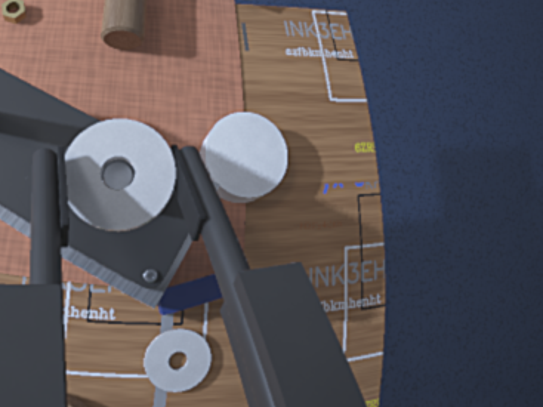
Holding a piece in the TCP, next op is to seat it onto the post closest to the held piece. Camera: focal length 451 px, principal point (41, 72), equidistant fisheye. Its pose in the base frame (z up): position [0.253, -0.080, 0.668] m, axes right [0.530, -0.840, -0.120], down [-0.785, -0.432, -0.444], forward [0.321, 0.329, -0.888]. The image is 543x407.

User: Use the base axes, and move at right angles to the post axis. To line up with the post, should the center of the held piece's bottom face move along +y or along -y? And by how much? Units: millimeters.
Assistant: 0.4 mm +y
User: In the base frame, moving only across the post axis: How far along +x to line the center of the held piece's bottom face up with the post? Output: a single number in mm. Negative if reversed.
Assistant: +0.6
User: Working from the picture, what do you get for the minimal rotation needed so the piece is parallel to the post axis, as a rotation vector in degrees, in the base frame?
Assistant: [6, 3, 0]
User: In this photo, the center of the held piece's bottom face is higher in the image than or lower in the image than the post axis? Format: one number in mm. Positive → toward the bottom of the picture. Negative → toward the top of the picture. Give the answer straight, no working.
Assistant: +0.7
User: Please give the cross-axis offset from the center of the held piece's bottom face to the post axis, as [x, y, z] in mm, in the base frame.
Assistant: [0.6, 0.4, 0.0]
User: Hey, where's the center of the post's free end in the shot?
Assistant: (118, 175)
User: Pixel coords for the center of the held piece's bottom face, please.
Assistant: (118, 175)
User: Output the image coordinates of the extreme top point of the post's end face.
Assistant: (117, 162)
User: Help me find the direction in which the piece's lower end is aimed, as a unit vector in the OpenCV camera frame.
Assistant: [0.24, 0.44, 0.86]
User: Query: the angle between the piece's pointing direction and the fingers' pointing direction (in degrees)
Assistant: 55
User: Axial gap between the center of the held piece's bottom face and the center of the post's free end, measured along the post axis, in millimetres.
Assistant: Unclear when looking along the axis: probably 0 to 16 mm. A side view would help.
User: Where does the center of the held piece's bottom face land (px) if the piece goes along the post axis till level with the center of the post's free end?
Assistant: (118, 177)
